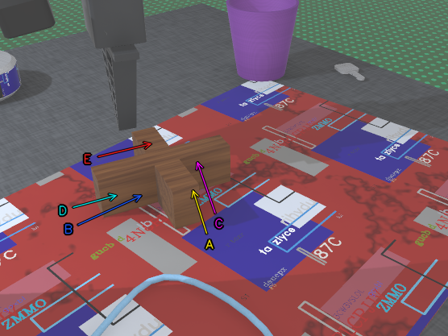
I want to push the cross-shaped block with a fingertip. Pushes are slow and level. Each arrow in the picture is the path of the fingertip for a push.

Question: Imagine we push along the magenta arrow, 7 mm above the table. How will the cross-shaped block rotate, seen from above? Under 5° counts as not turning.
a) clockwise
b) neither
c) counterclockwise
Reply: c
